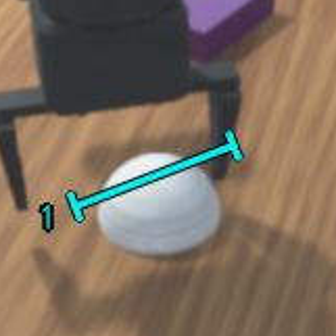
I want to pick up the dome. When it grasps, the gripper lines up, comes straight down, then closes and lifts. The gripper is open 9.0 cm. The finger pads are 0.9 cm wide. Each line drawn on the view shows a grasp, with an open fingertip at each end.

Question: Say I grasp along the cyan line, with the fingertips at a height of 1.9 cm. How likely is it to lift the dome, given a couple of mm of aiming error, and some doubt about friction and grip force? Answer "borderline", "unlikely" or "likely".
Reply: unlikely
